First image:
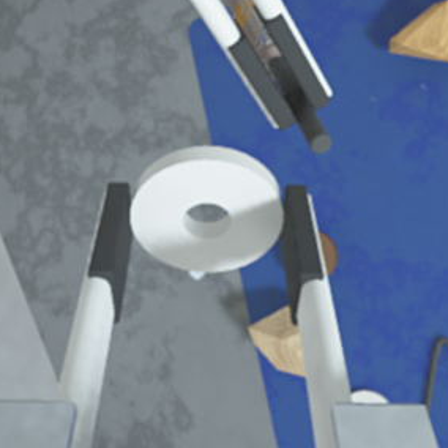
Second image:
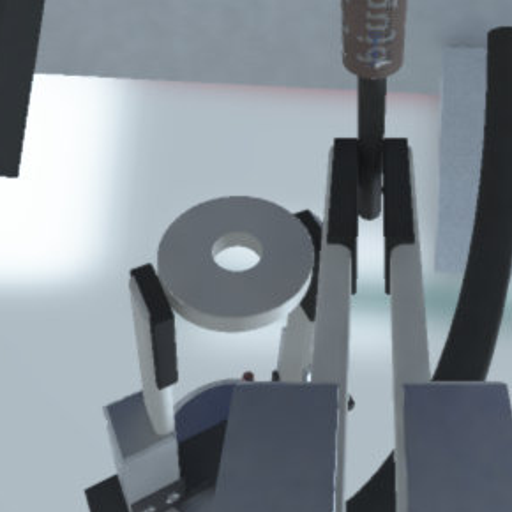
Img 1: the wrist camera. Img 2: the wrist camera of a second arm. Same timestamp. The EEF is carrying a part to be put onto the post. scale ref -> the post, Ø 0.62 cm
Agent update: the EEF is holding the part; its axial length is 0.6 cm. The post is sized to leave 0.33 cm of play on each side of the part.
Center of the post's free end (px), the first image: x=321, y=145
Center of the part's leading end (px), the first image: x=207, y=205
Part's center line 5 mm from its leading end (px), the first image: x=207, y=218
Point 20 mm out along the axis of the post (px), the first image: x=346, y=191
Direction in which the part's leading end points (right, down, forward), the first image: [0.00, -0.62, 0.79]
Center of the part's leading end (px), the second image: x=237, y=250
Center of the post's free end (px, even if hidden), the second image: x=369, y=212
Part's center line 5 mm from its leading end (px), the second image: x=237, y=263
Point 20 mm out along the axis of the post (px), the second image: x=368, y=256
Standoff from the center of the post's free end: 0.0071 m
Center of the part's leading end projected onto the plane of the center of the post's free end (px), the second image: x=233, y=234
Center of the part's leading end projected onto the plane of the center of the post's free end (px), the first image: x=203, y=188
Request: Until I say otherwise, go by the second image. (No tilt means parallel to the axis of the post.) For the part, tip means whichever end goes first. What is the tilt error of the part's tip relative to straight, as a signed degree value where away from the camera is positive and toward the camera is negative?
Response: +3°
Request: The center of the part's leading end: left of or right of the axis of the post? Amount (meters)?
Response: Left, 0.0348 m
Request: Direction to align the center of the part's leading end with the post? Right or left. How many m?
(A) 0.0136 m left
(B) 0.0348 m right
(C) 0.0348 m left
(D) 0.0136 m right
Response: B
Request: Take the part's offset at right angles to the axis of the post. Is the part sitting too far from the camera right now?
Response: No
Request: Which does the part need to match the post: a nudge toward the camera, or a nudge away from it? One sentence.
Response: It needs a nudge away from the camera.
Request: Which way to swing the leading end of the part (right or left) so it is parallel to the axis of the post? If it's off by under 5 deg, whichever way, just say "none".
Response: Left
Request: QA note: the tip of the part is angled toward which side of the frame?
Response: Right
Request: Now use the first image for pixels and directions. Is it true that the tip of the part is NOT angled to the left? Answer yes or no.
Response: yes
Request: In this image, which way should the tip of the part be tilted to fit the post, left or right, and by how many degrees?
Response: Left, 9 degrees
